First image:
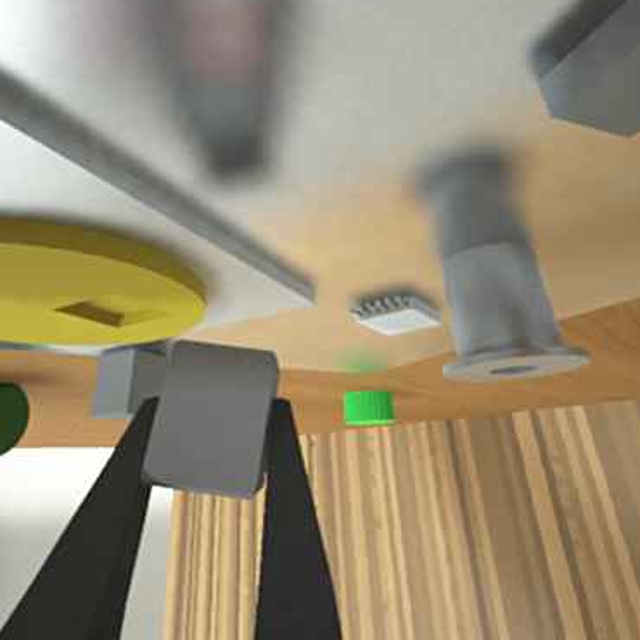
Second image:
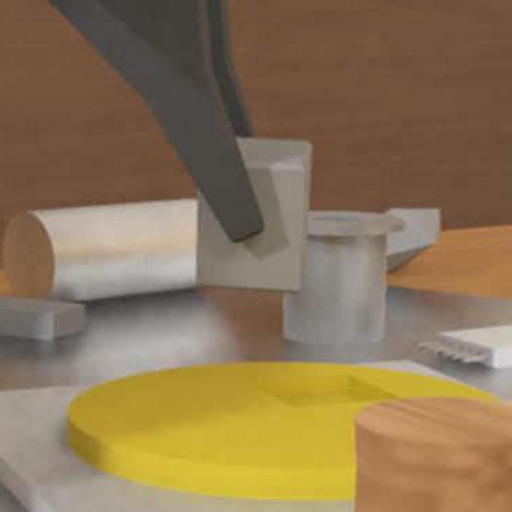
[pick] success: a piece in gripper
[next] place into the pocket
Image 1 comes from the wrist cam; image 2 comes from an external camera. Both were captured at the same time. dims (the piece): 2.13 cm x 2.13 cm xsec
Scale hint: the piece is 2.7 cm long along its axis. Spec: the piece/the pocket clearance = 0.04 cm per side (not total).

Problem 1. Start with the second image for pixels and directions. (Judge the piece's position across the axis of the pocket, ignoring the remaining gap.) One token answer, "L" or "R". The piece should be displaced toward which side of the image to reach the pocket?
R

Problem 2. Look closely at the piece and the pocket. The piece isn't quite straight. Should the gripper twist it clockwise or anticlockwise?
anticlockwise

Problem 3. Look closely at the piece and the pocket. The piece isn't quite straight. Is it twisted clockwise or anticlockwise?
clockwise

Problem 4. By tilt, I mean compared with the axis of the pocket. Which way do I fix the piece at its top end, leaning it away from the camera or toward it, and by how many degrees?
Away from the camera, 10°

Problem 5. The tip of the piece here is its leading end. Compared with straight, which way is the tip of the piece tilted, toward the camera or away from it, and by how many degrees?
Away from the camera, 10°

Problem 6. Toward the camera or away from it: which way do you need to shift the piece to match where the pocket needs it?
Toward
